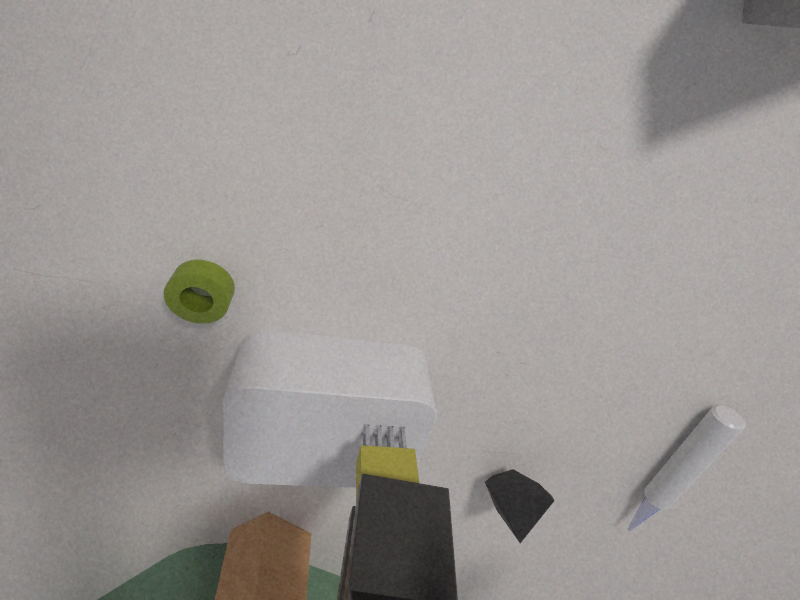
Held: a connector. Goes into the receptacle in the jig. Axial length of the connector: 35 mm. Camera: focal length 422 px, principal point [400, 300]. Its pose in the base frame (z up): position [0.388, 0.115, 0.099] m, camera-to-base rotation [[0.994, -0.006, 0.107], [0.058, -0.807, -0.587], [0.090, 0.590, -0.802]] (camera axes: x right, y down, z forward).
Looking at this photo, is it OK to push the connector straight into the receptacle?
Yes. It's lined up and straight, so push it straight in.
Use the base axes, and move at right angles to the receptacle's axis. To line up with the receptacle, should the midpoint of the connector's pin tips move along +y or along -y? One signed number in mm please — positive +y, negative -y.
0.0
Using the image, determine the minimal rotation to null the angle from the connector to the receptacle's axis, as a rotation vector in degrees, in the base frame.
[0, 0, 0]
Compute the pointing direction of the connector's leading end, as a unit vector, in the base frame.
[0.01, 0.00, -1.00]
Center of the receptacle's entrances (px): [383, 431]
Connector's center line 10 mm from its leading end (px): [385, 462]
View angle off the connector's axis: 54°
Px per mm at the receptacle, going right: 3.4
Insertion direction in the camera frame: [-0.09, -0.59, 0.80]
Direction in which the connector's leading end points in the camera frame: [-0.08, -0.59, 0.80]
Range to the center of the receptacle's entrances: 12.9 cm
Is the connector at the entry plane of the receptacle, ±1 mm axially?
Yes
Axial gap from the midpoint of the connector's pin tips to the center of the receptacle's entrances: 0.2 mm
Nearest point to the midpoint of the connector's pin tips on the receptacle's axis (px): [383, 431]
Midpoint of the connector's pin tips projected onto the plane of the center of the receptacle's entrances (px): [383, 431]
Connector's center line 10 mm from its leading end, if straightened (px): [385, 463]
